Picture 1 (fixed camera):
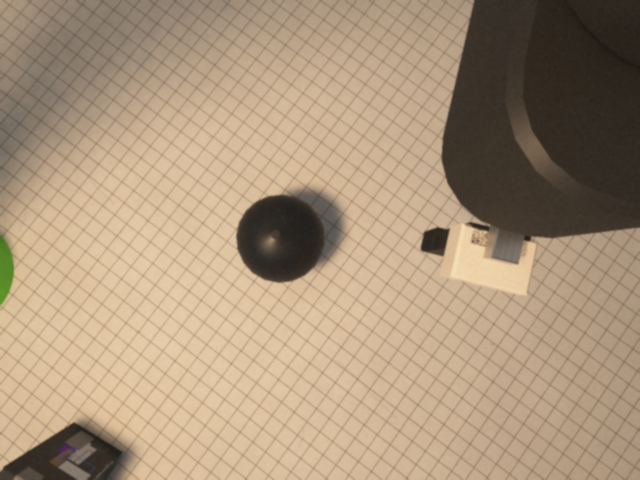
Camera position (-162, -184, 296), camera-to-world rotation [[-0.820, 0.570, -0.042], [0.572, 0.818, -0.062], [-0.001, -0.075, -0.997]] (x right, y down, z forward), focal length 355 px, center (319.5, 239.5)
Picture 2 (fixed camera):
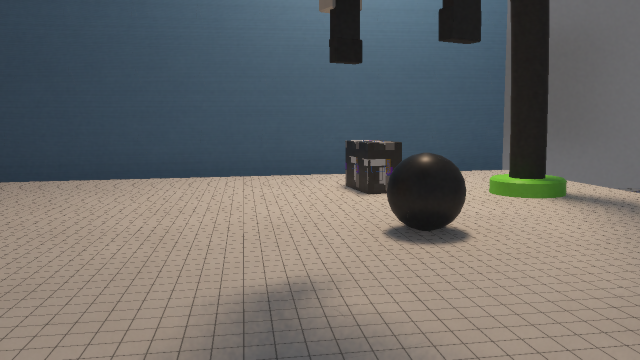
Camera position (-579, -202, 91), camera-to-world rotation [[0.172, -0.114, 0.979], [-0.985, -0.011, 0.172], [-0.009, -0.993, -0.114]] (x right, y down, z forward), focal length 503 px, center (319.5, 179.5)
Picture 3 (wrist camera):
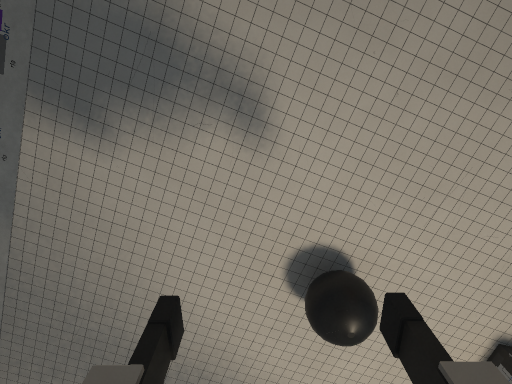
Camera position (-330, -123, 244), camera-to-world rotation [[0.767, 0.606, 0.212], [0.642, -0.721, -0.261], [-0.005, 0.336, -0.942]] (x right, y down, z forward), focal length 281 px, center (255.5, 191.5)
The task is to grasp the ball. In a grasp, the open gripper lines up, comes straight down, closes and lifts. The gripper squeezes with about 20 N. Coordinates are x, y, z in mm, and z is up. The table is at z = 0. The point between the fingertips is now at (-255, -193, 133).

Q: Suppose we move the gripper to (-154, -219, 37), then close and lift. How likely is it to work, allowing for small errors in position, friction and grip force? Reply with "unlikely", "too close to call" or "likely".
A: likely

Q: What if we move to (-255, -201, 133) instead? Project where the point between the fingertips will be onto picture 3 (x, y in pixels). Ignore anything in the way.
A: (271, 321)
